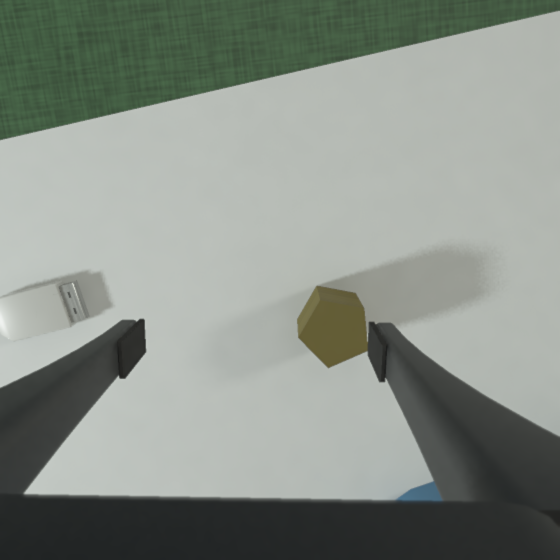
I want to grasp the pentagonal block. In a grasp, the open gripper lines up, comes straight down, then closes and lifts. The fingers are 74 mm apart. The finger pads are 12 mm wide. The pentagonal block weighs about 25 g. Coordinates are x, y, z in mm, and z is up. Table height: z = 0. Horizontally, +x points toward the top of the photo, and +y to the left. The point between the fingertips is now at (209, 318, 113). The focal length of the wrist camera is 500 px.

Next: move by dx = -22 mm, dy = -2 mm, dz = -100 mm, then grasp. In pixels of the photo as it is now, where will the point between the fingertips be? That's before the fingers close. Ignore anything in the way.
(272, 315)

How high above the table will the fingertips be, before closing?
13 mm

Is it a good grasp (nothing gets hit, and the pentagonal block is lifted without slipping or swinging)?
No

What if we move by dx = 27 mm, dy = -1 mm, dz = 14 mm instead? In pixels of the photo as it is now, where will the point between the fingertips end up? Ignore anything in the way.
(256, 266)

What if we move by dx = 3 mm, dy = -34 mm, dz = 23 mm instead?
(369, 352)

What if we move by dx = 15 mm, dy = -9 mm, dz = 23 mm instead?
(283, 312)

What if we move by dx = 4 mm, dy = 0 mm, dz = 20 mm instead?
(252, 344)

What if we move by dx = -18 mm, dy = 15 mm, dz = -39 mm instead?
(227, 347)

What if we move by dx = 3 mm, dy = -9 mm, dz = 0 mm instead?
(282, 328)

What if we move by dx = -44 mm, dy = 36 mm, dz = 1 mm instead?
(153, 455)

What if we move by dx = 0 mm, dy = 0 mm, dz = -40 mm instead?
(262, 305)
